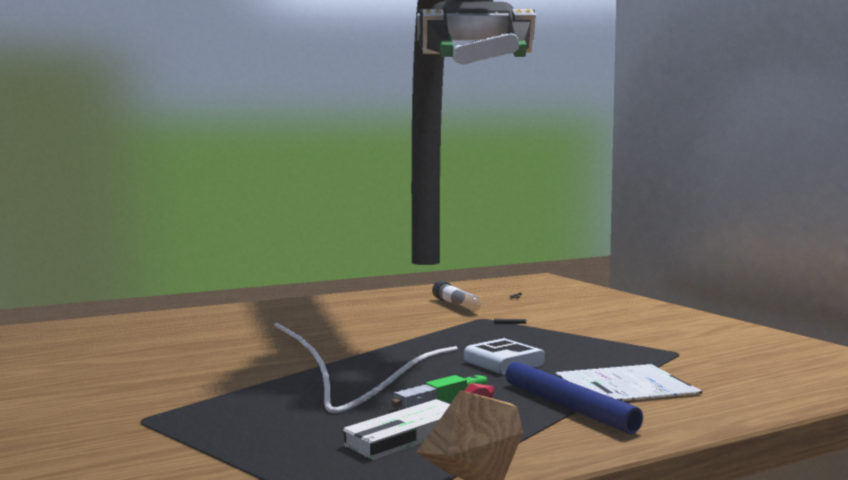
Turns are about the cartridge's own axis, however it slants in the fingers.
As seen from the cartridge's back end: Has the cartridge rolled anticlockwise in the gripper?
No
